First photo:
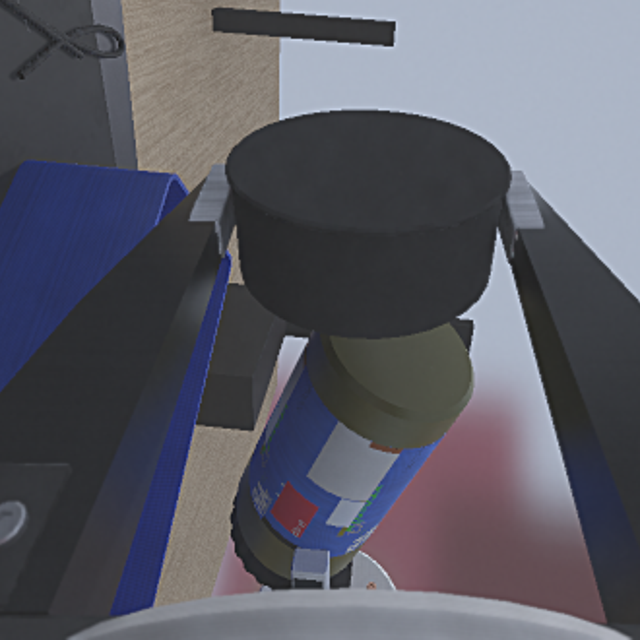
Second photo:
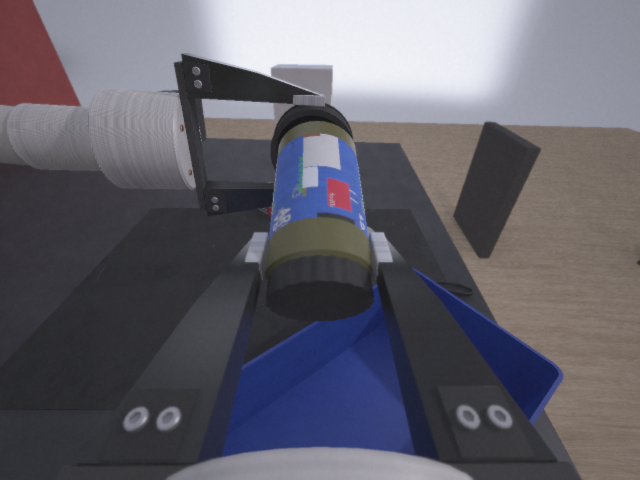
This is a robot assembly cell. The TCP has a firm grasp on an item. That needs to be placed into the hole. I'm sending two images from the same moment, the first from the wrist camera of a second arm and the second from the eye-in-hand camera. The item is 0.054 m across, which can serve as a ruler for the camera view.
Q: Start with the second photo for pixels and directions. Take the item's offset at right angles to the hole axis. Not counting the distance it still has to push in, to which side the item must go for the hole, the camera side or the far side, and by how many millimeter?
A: To the far side, 12 mm.
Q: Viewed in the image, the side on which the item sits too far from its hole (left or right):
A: Right
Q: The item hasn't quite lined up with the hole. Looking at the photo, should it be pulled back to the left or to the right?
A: It should be pulled back to the left.
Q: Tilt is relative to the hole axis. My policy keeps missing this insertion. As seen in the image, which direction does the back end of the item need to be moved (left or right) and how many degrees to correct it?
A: Left, 2 degrees
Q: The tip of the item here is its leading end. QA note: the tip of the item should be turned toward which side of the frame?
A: Right
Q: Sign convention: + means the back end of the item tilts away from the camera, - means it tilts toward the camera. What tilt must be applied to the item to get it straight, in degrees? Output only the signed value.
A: -21
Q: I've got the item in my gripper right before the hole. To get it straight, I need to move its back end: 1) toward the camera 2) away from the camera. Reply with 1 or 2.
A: 1
